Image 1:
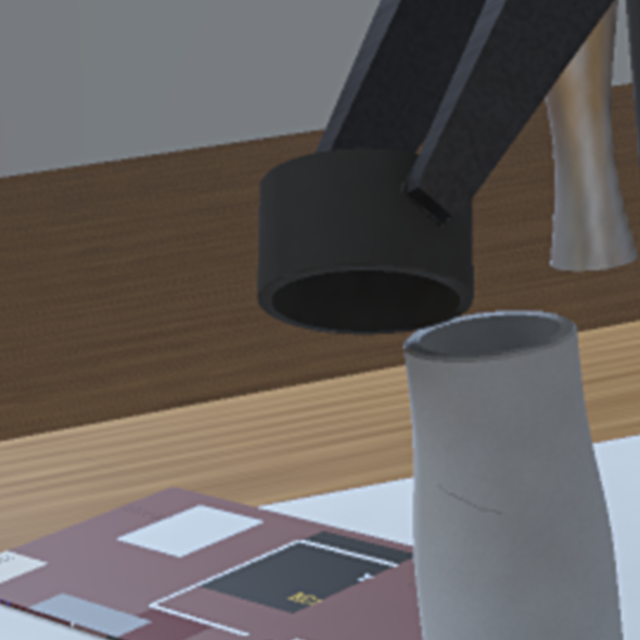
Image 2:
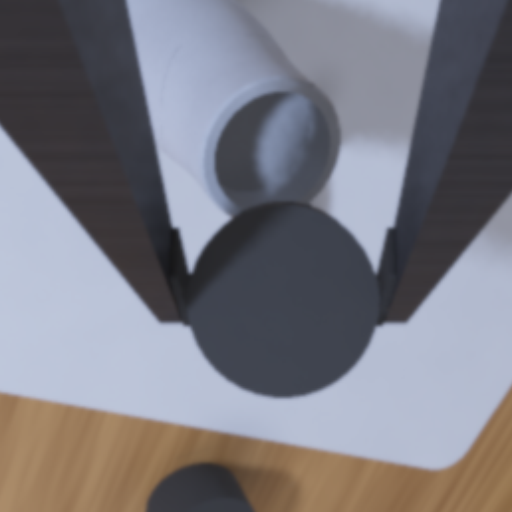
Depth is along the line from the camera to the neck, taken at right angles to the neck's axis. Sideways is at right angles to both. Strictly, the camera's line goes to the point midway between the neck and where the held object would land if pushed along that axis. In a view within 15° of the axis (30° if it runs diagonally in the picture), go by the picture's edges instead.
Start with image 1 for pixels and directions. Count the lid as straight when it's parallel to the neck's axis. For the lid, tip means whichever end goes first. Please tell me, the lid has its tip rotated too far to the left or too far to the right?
Too far to the left.
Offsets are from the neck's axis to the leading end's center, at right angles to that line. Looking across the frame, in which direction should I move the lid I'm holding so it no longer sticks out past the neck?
To the right.
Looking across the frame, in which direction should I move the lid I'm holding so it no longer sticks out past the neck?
To the right.
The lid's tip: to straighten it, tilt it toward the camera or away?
Away, by 33°.
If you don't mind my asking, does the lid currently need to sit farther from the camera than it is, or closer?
farther
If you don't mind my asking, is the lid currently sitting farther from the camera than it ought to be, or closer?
closer
